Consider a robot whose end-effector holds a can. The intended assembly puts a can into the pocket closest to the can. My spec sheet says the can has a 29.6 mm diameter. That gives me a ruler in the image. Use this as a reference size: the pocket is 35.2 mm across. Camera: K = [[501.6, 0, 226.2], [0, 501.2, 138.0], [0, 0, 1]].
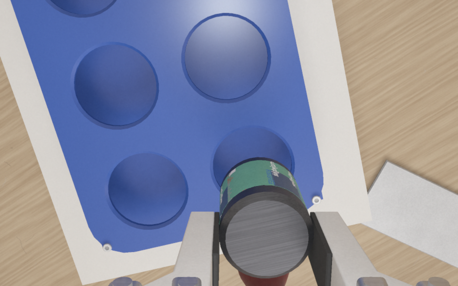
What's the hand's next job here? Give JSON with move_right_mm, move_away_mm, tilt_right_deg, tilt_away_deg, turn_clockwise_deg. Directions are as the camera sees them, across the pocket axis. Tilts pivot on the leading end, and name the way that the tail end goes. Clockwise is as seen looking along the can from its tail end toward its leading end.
{"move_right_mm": -0.7, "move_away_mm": -0.2, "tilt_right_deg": 0, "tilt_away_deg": 0, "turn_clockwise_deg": 0}
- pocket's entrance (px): (252, 166)
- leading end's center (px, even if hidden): (258, 192)
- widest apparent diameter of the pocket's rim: 79 px
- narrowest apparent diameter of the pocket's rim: 75 px
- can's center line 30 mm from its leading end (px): (264, 226)
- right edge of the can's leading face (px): (291, 186)
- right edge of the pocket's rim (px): (291, 160)
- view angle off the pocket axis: 18°
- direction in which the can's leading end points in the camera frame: [-0.01, -0.26, 0.96]
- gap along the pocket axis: 31.3 mm
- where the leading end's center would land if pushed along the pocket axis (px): (254, 166)
